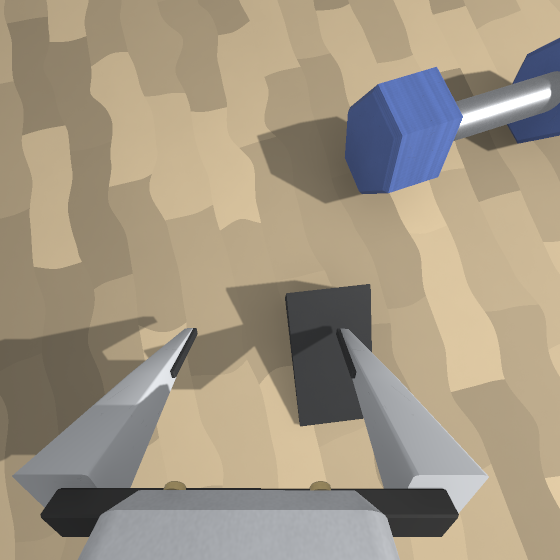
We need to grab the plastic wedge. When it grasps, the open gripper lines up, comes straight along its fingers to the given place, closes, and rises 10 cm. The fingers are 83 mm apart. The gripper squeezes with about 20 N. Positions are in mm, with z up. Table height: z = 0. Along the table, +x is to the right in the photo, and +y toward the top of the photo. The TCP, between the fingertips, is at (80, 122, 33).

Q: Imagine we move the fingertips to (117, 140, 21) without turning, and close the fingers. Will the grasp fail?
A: No.

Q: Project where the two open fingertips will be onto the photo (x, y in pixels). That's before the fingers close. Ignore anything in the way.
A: (261, 301) and (386, 301)
